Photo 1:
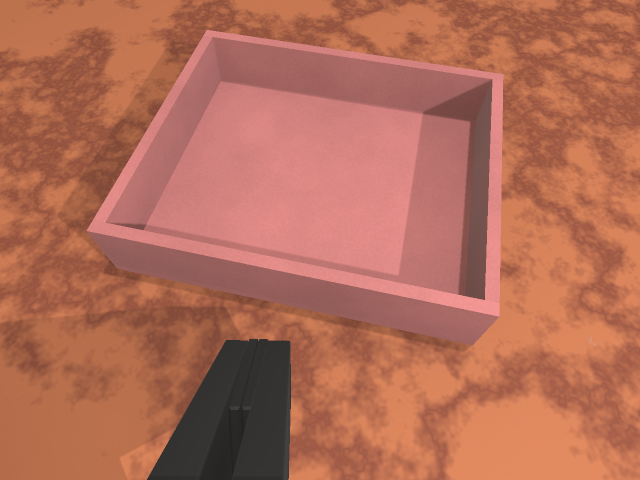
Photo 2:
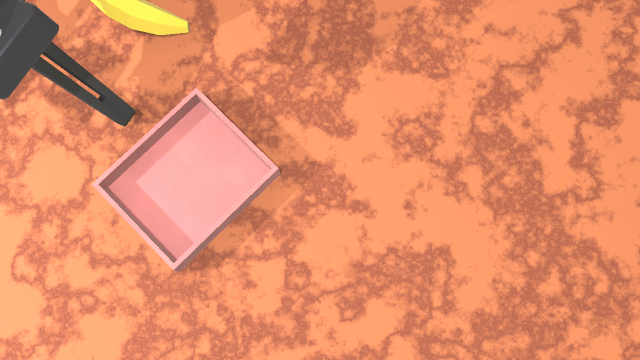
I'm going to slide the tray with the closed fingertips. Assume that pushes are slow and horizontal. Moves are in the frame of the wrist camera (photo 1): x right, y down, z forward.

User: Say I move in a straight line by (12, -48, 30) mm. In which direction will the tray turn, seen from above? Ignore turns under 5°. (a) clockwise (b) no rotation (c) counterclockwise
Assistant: b
